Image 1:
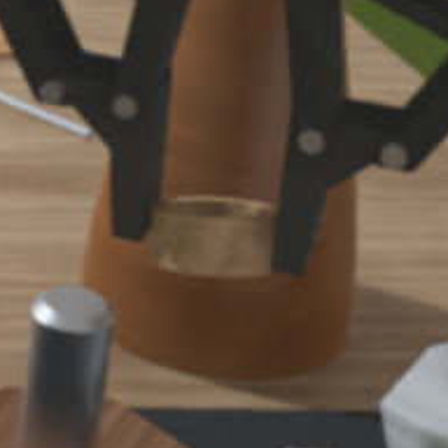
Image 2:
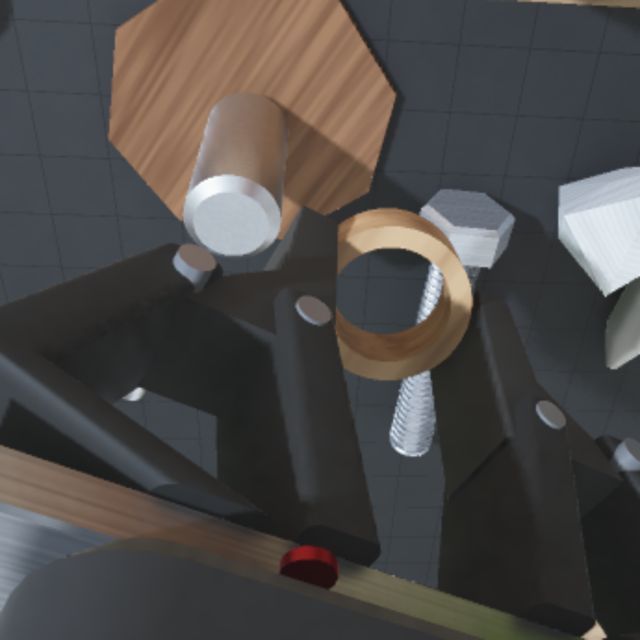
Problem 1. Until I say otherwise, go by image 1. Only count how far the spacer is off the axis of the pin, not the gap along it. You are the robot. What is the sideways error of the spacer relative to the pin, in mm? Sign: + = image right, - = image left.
+27 mm
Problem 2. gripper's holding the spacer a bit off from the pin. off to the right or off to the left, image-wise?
to the right
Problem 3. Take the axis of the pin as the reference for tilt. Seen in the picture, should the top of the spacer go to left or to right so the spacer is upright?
right
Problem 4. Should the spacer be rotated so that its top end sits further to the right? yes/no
yes
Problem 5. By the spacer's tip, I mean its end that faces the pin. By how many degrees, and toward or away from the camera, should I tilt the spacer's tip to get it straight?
15 degrees, away from the camera.
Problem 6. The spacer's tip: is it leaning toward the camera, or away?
toward
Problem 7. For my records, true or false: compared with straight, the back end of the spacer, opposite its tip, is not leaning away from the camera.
False
